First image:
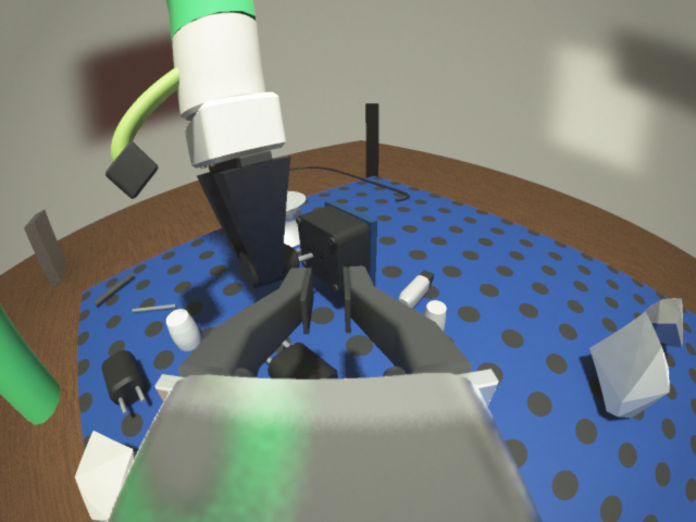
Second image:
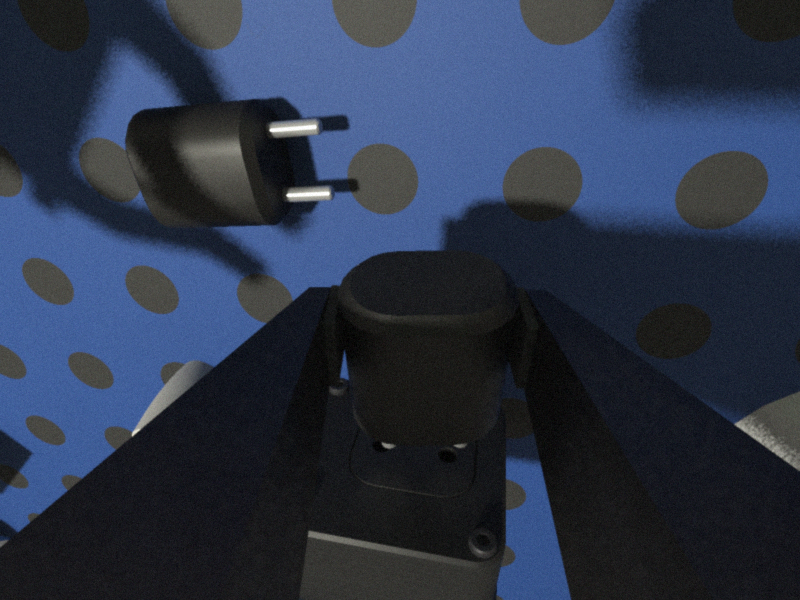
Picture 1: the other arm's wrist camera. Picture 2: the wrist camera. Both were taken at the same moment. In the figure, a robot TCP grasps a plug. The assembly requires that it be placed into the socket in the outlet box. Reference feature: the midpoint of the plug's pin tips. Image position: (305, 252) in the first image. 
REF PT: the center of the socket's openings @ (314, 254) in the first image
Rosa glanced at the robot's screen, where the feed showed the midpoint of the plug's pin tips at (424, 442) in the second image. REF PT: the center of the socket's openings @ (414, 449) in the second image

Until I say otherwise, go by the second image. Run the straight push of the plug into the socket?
Not yet. Swing the plug's tail end 8° away from the viewer, pivoting on its tip. Turn it 10° clockwise, as seen from its tail end. Shift the plug 2.7 mm to the left and 3.1 mm away from the viewer. Then slide it straight in.
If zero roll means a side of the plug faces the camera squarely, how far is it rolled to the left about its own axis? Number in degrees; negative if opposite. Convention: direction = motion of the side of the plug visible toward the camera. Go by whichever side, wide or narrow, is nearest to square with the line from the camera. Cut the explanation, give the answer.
-3
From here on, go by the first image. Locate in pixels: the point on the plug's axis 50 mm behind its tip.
(252, 268)
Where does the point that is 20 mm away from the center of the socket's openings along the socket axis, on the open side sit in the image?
(295, 262)
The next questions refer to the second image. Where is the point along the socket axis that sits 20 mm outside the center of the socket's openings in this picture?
(416, 398)
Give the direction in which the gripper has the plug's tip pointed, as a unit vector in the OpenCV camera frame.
[0.02, 0.76, 0.65]
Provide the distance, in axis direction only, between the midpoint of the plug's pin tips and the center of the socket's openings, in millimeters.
7.0 mm
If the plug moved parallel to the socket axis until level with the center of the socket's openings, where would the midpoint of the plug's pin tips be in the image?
(423, 459)
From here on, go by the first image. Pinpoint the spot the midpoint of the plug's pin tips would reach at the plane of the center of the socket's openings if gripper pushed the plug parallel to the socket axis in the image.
(312, 250)
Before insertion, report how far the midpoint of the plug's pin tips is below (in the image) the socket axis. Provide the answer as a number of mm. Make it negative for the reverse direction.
-4.0
